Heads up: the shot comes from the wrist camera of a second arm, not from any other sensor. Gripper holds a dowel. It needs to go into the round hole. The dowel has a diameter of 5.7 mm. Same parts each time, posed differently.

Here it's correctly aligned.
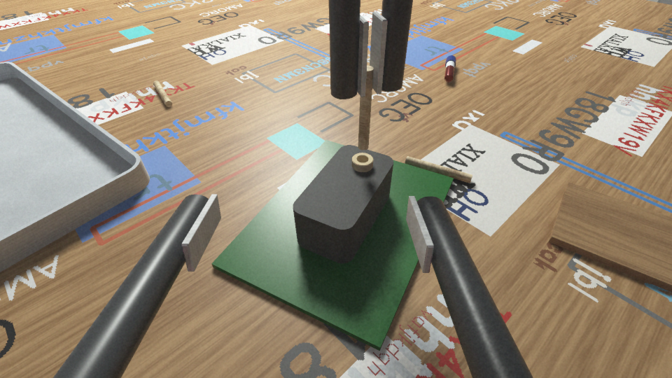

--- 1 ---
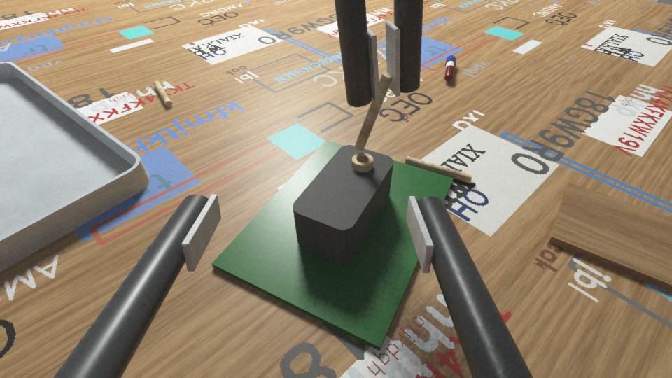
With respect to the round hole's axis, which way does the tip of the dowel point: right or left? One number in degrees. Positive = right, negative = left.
-16
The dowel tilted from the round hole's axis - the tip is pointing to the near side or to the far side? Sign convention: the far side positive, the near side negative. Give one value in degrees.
-2
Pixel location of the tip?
(359, 147)
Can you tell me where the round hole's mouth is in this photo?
(362, 158)
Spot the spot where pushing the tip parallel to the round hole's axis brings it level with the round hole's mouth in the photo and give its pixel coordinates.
(359, 151)
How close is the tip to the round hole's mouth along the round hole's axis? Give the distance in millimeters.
2.9 mm

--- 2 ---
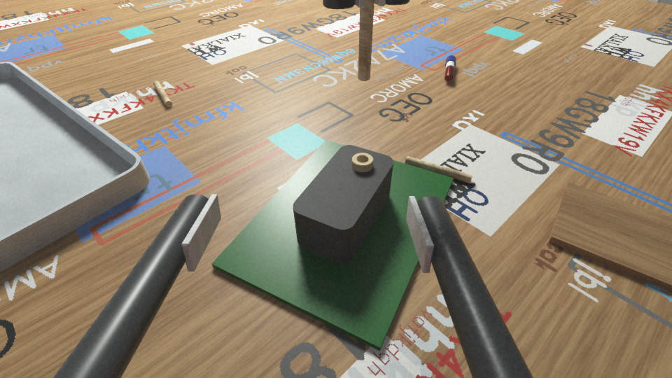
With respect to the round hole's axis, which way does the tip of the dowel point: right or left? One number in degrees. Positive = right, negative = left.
0
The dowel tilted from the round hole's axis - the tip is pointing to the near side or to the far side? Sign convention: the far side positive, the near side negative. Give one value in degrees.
8
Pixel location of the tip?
(364, 77)
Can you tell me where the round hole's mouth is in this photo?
(362, 158)
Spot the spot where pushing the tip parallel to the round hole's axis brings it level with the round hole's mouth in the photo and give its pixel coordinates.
(360, 157)
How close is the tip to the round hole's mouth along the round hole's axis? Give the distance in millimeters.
47.2 mm

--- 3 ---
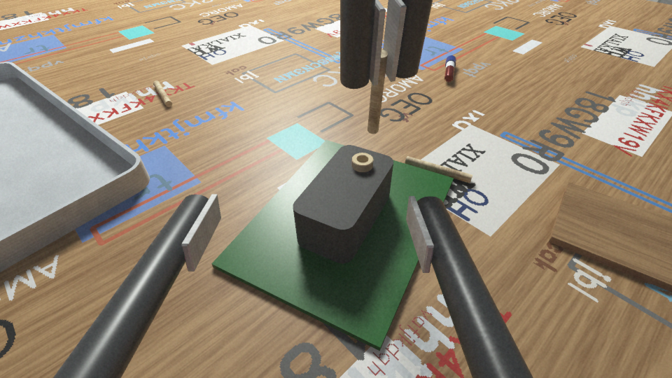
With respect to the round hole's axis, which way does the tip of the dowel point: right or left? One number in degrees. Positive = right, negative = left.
-1
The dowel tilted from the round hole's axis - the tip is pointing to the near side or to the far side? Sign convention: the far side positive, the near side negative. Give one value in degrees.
11
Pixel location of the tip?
(372, 129)
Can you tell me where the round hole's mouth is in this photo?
(362, 158)
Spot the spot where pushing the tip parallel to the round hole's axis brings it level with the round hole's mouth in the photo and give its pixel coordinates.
(370, 160)
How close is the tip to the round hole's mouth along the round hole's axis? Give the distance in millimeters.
19.9 mm

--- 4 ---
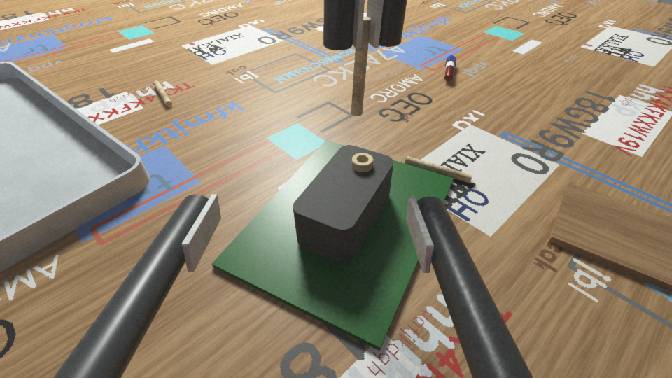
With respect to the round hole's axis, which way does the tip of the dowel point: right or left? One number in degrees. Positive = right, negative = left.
-2
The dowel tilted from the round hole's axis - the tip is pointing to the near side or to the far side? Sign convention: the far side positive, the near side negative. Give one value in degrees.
-3
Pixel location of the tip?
(356, 113)
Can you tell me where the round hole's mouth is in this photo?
(362, 158)
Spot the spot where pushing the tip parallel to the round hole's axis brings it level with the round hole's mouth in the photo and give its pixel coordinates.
(355, 159)
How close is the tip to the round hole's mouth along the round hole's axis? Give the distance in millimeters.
29.2 mm

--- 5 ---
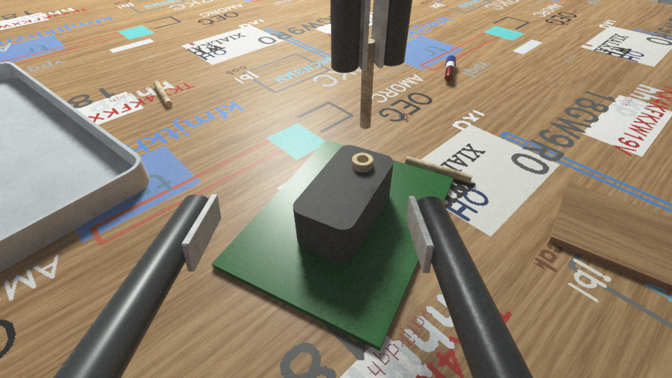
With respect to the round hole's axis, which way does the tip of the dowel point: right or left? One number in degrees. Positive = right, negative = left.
1
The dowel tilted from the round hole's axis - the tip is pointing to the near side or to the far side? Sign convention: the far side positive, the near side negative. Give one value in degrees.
0
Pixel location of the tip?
(365, 126)
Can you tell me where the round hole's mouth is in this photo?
(362, 158)
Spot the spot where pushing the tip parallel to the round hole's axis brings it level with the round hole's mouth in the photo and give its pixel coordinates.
(363, 154)
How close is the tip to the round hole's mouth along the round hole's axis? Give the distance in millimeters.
18.7 mm

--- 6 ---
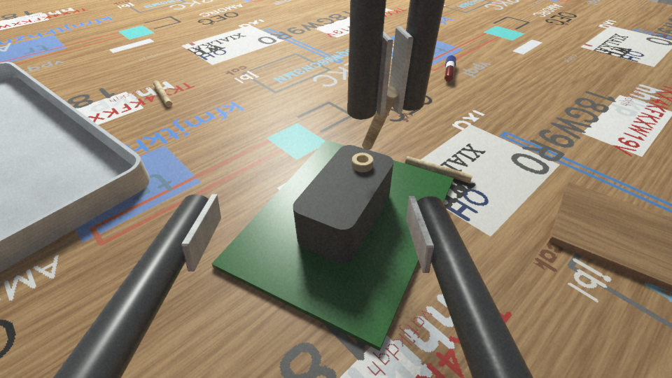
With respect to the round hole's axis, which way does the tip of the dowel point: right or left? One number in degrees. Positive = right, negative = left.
-11
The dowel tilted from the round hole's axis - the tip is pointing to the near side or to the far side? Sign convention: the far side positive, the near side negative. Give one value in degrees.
23
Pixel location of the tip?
(367, 145)
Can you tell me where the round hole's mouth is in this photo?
(362, 158)
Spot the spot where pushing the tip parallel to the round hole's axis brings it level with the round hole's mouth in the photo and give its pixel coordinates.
(366, 162)
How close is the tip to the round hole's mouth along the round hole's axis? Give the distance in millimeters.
11.5 mm

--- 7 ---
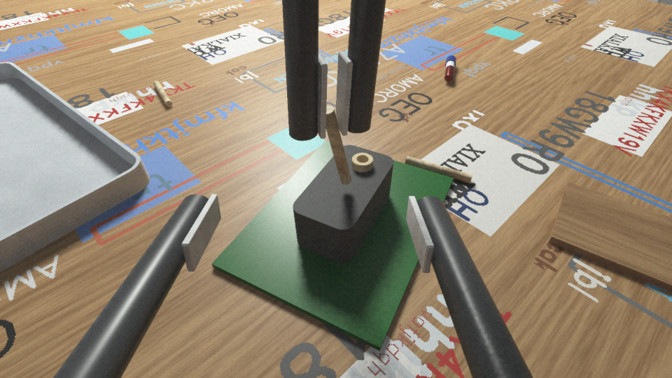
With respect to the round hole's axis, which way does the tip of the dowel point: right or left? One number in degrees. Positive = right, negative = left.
11
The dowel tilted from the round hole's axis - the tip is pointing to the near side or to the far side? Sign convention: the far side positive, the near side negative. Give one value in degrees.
5
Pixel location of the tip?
(346, 180)
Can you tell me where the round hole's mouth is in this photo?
(362, 158)
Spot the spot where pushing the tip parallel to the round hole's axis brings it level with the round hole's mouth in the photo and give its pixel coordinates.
(346, 181)
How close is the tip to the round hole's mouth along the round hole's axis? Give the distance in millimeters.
0.7 mm
